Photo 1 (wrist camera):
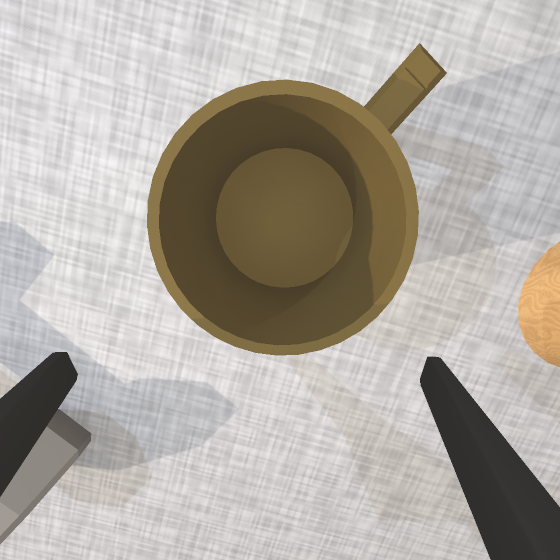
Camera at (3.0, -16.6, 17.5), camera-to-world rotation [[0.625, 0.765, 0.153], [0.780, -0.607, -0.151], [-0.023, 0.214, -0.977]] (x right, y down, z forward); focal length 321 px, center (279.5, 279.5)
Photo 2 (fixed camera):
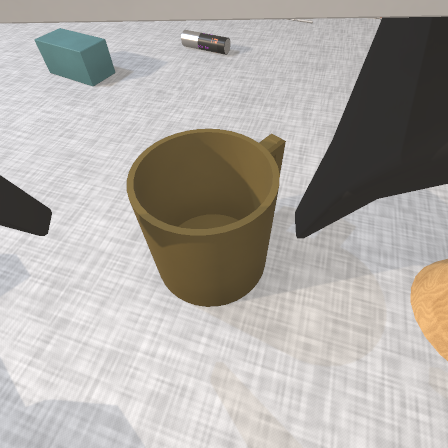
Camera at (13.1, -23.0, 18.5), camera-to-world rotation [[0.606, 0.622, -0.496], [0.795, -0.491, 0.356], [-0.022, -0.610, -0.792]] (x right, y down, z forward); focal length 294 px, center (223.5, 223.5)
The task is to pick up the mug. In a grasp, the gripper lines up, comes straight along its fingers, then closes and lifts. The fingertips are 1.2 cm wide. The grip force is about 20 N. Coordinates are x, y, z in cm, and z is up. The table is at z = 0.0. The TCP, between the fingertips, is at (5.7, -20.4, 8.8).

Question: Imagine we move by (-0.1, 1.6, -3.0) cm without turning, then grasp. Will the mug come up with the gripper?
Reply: No.

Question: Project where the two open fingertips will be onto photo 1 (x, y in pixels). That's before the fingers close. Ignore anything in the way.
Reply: (152, 300) and (426, 303)

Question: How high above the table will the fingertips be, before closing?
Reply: 5.8 cm

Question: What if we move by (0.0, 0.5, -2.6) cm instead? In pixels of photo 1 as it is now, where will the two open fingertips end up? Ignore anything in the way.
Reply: (127, 323) and (405, 326)
